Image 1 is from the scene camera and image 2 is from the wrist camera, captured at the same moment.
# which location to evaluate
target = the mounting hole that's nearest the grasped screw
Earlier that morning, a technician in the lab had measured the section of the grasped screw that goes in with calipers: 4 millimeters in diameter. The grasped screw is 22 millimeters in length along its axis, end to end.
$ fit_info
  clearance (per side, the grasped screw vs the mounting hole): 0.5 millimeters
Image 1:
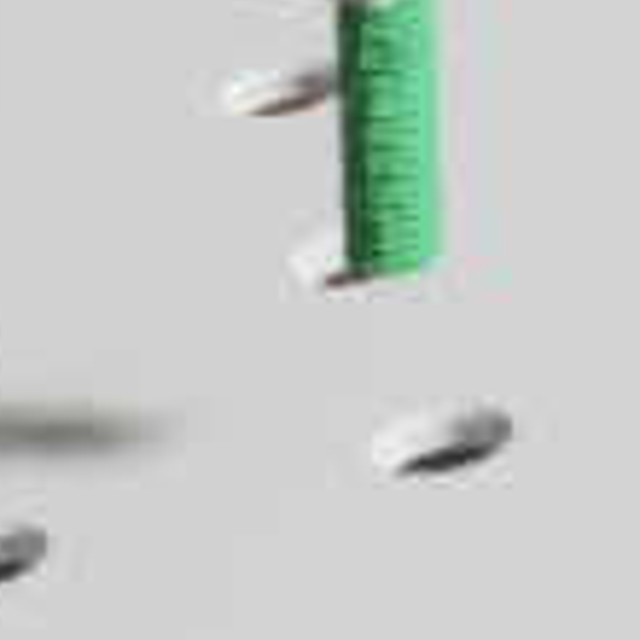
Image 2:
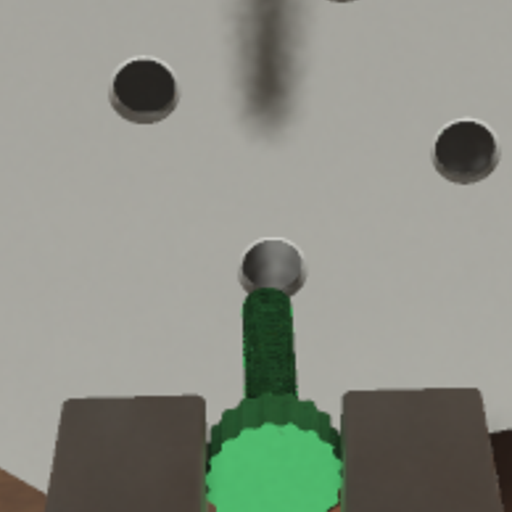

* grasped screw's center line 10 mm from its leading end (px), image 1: (385, 24)
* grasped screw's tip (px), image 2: (267, 307)
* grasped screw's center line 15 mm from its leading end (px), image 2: (271, 419)
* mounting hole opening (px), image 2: (272, 269)

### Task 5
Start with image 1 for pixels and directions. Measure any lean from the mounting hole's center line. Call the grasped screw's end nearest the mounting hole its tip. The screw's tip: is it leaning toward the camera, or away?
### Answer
away

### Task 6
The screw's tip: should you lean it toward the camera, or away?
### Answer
toward
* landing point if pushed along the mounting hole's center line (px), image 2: (266, 264)
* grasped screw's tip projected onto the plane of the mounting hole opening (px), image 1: (427, 445)
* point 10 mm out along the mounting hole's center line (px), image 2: (272, 322)
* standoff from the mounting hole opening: 8 mm
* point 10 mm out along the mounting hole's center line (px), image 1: (401, 211)
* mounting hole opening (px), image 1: (441, 439)
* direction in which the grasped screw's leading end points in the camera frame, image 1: [-0.03, 0.94, 0.34]

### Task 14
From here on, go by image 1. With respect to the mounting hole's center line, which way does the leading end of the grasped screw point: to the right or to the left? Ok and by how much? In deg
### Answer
left, 7°

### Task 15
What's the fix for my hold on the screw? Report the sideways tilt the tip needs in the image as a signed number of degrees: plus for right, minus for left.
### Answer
7°
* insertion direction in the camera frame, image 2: [-0.10, -0.28, 0.95]
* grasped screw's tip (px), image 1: (393, 257)
